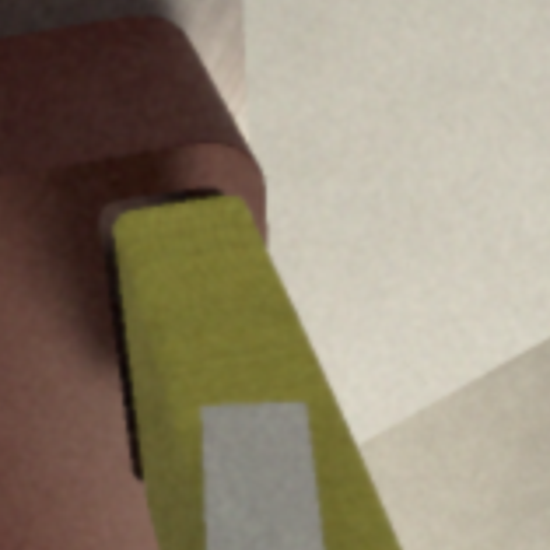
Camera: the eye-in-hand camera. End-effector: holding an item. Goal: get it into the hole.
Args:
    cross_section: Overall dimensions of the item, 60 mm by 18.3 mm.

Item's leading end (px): (191, 369)
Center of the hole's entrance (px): (174, 348)
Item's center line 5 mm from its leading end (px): (198, 390)
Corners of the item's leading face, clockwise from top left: (111, 213), (245, 192), (252, 492), (148, 512)
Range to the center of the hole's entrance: 19.3 cm
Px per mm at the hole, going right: 6.0
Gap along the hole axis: 16.6 mm
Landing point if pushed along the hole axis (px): (169, 305)
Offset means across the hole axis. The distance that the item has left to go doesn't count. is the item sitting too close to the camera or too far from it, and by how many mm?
too close to the camera, 9.1 mm
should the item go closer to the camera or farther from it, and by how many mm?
farther from the camera, 9.1 mm
